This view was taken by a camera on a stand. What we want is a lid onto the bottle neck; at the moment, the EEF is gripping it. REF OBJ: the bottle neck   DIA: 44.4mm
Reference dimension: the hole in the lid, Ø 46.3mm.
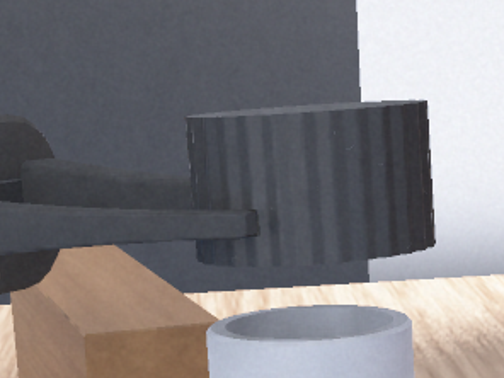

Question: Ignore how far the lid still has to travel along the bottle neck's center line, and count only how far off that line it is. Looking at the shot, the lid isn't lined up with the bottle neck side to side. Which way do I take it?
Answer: Left

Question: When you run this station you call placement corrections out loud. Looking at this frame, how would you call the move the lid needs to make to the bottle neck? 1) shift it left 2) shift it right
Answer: 1

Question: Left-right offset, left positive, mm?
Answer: -2 mm

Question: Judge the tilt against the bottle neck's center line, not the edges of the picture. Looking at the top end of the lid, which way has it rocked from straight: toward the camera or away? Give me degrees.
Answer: Away from the camera, 2°

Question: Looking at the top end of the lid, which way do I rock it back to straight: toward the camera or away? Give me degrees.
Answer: Toward the camera, 2°

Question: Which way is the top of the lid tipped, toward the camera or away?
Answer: away
